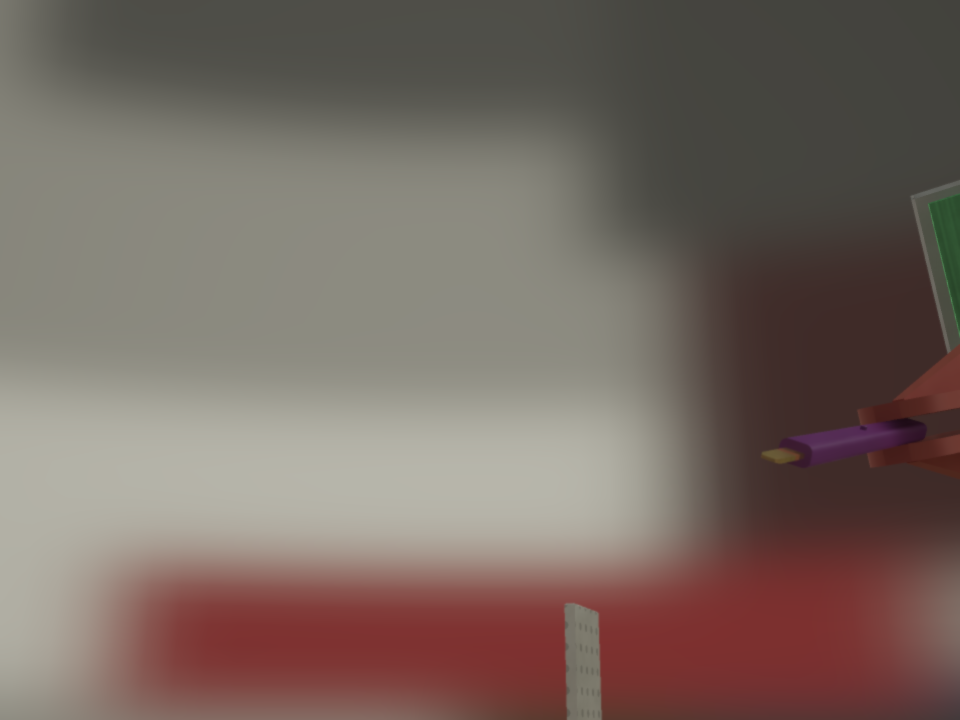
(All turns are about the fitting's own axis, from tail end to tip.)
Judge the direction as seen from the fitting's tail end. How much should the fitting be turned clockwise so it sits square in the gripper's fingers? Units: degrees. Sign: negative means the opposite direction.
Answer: 27
